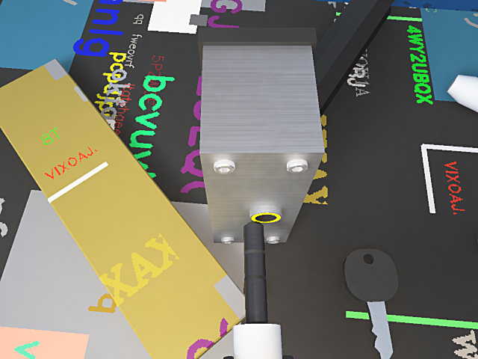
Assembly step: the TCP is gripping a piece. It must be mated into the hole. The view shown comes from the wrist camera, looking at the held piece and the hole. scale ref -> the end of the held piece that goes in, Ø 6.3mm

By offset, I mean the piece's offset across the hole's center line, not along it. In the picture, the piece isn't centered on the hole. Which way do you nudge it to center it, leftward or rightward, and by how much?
Rightward, 3.9 mm

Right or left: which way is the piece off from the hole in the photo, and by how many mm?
Left, 3.9 mm

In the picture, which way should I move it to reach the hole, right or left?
right
